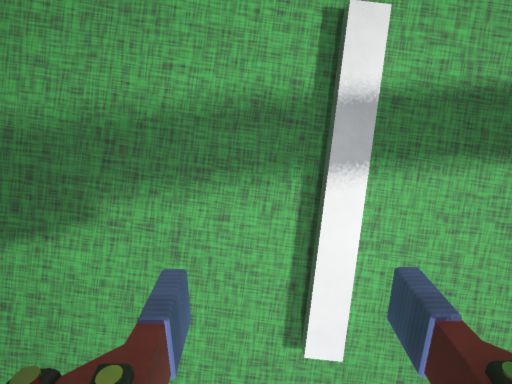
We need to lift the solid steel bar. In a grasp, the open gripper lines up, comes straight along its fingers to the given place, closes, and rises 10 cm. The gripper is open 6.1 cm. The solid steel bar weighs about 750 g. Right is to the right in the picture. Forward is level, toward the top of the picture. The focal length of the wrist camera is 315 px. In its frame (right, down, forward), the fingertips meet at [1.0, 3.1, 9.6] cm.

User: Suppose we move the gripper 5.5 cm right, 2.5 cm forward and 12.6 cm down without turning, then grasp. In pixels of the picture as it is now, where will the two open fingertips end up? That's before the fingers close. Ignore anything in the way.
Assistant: [306, 189] and [393, 188]

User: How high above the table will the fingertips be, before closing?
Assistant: 1.2 cm

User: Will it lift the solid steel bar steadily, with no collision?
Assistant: Yes

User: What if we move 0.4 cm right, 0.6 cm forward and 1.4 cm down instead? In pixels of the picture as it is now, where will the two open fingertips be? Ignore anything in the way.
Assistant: [209, 262] and [384, 260]

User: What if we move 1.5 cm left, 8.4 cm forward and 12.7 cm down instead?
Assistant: [205, 103] and [293, 102]

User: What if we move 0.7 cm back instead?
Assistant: [189, 317] and [389, 315]

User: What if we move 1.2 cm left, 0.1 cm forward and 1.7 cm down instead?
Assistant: [165, 273] and [336, 272]

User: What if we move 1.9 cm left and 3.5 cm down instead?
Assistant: [162, 261] and [308, 260]

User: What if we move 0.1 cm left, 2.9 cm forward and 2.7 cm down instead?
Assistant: [201, 193] and [359, 192]
